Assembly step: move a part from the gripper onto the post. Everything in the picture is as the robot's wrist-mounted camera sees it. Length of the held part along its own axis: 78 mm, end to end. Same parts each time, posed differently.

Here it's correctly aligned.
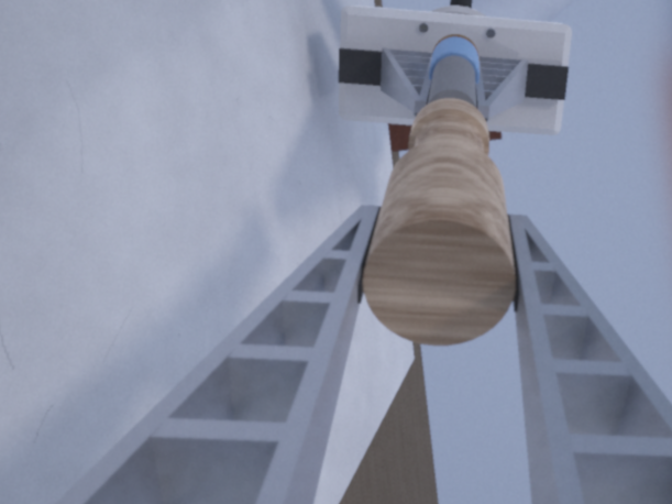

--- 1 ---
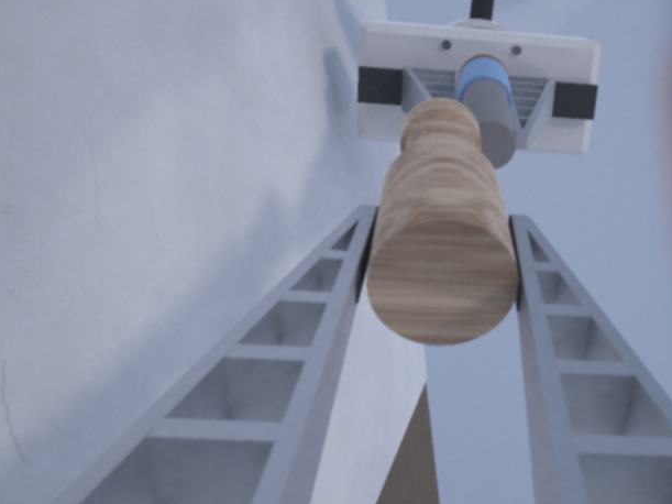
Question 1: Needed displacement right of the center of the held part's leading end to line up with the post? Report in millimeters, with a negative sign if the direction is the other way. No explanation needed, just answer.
+14.9

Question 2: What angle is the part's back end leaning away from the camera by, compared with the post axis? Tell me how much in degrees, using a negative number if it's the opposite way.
0

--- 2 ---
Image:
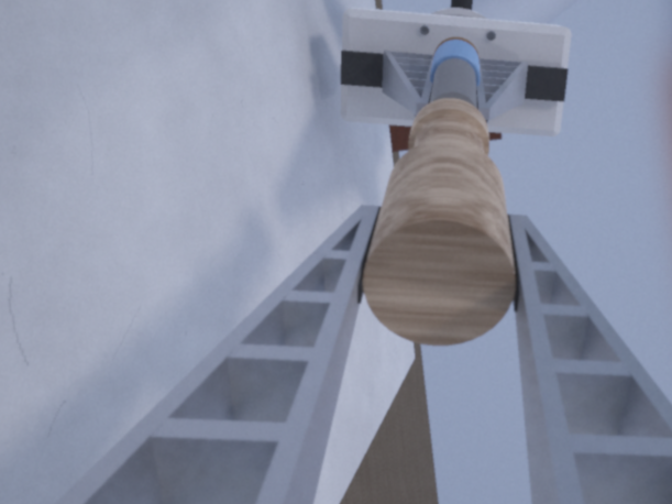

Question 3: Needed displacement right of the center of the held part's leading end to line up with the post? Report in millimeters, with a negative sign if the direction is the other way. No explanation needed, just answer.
+0.5

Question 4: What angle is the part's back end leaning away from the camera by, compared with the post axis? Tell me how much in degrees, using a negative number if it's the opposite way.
0
